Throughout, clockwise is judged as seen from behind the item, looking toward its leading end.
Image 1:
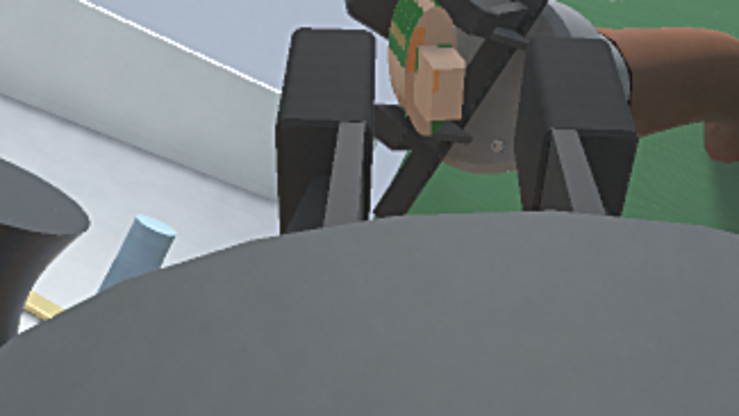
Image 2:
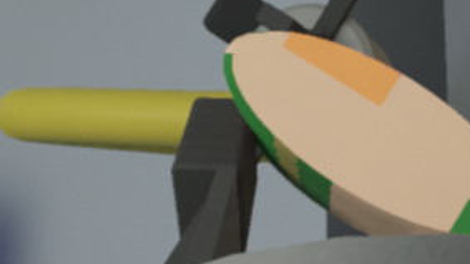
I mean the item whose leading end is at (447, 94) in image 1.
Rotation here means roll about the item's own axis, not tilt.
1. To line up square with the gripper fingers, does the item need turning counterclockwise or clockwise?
Counterclockwise
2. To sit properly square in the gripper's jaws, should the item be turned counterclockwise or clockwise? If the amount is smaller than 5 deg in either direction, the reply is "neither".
Counterclockwise
